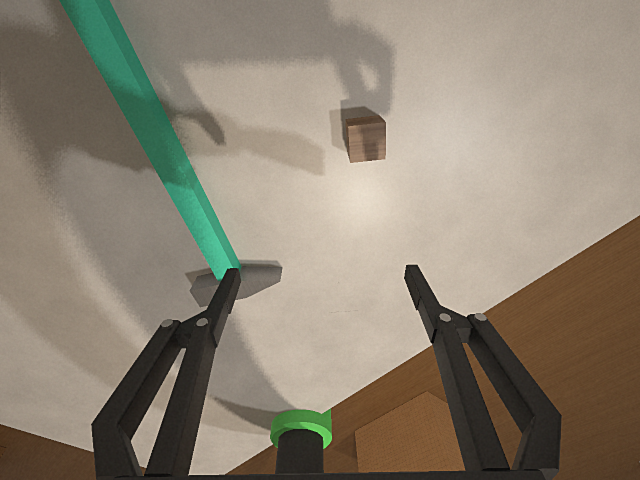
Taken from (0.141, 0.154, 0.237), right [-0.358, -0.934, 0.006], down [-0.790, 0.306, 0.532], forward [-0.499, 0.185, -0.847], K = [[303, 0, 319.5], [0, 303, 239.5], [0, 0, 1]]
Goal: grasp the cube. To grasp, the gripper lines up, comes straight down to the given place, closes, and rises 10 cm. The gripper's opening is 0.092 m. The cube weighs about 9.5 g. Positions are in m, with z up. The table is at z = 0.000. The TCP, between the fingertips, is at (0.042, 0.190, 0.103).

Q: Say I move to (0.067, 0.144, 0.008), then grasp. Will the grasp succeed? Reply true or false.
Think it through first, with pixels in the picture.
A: Open fingertips: (304, 154) and (426, 151)
Their height above the table: 0.008 m
Way in: clear.
The fingers overlap it by 0.017 m from their tips.
Width at the pads: 0.024 m
Once gripped, the pads press on it head-on.
Weight: about 9.5 g
Center of mass: (365, 138), 0.011 m horizontally from the middle of where it's gripped
The pads can hold that.
Answer: true

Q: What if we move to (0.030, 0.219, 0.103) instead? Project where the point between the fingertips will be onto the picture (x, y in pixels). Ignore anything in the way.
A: (283, 301)

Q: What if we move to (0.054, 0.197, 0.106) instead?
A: (301, 263)
